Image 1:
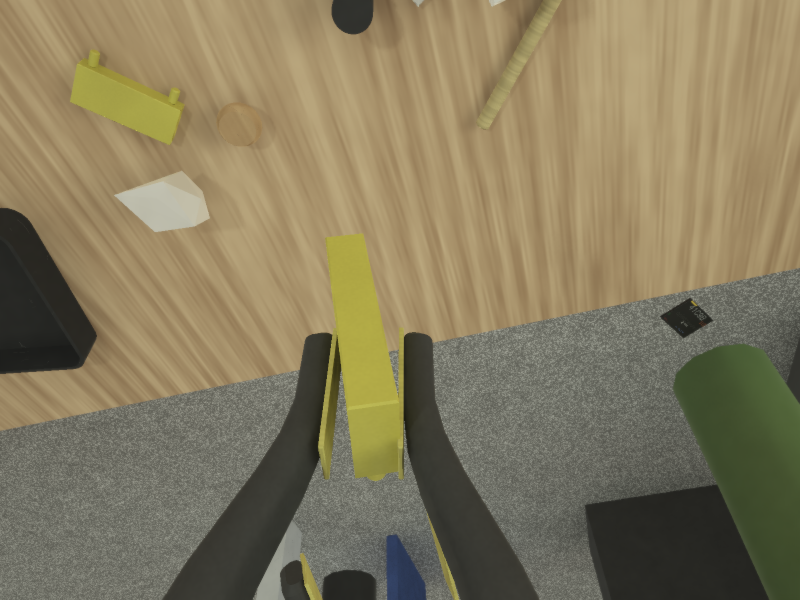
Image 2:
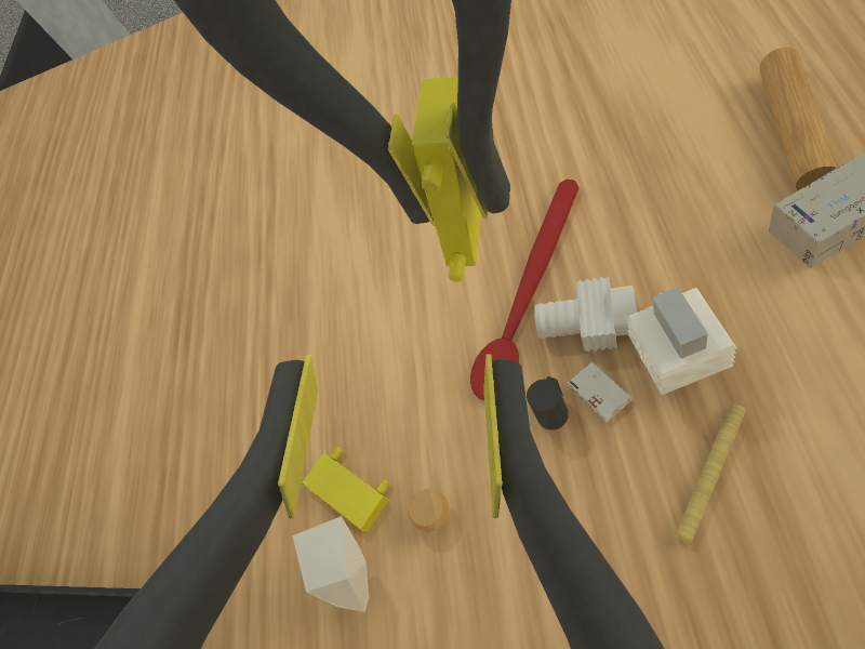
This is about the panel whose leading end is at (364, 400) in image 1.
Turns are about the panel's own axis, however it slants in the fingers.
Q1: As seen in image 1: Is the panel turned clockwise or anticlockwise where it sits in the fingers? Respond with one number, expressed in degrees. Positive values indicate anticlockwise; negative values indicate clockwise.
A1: 10
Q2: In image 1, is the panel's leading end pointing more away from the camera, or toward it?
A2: away
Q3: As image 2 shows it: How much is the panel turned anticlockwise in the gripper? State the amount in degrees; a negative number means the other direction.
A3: -10
